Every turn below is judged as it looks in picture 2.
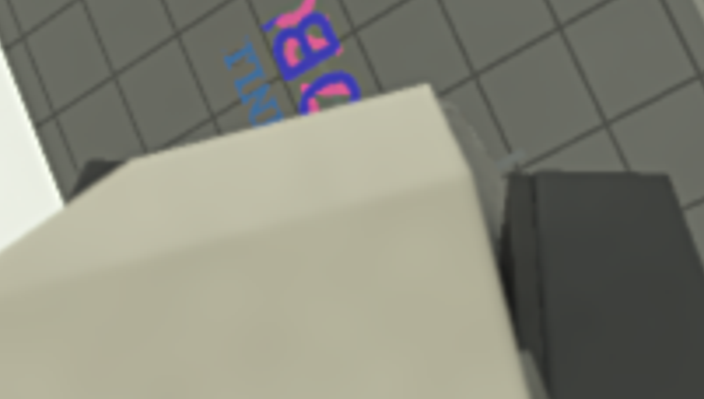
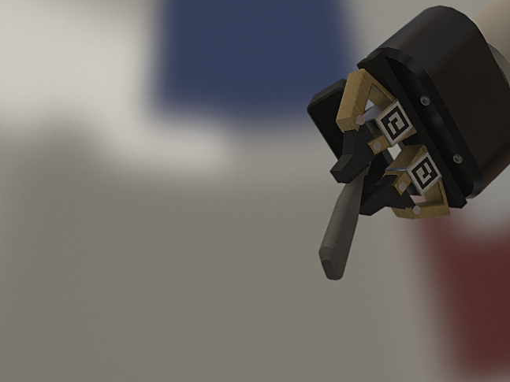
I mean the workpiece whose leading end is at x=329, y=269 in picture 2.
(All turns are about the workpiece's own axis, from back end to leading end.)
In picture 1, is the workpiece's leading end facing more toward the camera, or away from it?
away

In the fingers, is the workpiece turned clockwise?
yes

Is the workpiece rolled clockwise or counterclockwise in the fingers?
clockwise

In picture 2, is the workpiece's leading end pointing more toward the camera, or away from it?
toward
